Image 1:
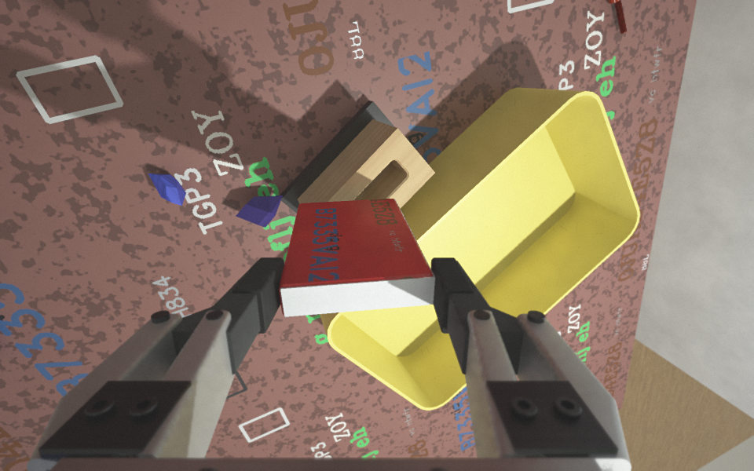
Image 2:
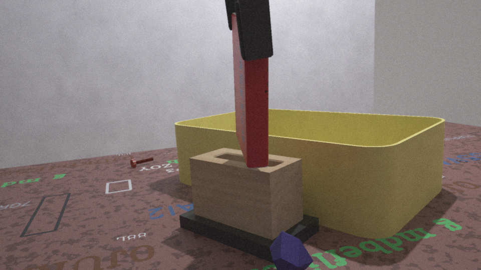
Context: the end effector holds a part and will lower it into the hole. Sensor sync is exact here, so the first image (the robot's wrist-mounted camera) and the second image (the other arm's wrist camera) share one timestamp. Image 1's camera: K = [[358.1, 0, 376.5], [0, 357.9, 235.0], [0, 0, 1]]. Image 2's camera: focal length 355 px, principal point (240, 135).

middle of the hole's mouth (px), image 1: (369, 200)
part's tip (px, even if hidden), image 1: (348, 211)
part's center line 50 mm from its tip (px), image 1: (352, 247)
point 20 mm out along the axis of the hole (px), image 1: (380, 210)
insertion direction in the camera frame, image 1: [-0.33, -0.39, 0.86]
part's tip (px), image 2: (250, 149)
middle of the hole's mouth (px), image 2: (246, 158)
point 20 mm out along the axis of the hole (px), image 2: (245, 133)
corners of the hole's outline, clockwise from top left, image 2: (212, 156), (225, 152), (284, 161), (271, 166)
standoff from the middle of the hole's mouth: 11 mm
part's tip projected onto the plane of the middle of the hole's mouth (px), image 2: (251, 164)
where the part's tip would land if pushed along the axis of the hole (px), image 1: (343, 205)
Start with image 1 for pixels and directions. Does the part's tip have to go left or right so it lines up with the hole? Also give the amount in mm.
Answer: right, 18 mm
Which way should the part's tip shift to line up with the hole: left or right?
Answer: right
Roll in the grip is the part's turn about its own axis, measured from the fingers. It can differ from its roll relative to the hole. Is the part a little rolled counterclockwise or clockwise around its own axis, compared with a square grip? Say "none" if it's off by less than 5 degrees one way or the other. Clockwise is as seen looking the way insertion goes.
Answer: none
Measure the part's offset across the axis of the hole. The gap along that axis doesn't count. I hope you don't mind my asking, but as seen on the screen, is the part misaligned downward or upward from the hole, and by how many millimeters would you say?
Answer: Downward, 1 mm
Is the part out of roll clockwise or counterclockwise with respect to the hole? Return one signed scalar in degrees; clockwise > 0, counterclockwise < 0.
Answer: 42
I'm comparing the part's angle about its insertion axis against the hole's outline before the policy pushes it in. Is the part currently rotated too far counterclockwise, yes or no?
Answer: No.
